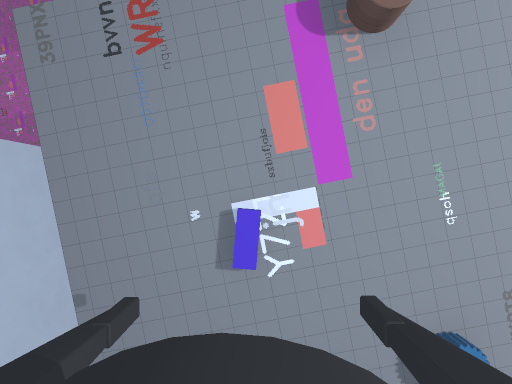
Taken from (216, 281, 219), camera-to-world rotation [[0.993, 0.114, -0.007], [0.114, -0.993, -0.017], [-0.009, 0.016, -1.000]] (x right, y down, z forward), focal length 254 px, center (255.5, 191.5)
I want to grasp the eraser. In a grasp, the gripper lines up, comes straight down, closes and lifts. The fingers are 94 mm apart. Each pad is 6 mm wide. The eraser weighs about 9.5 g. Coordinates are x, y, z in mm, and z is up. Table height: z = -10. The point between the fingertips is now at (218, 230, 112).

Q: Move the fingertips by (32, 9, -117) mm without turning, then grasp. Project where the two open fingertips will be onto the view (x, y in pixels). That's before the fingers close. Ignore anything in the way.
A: (238, 239) and (344, 238)

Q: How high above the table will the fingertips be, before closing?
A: 5 mm

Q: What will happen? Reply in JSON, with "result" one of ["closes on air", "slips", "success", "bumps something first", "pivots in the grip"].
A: {"result": "bumps something first"}

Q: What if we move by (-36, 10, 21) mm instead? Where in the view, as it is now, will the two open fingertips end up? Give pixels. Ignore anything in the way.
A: (13, 294) and (283, 293)

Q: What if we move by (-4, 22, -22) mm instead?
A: (155, 242) and (339, 241)

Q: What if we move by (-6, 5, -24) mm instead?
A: (150, 274) and (329, 273)

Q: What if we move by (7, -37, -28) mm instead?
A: (169, 351) and (343, 350)

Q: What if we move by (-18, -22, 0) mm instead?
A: (94, 352) and (312, 351)

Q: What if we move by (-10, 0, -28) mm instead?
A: (144, 280) and (319, 279)

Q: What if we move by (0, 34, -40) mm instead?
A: (178, 216) and (339, 215)

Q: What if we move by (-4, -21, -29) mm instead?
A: (153, 318) and (325, 317)
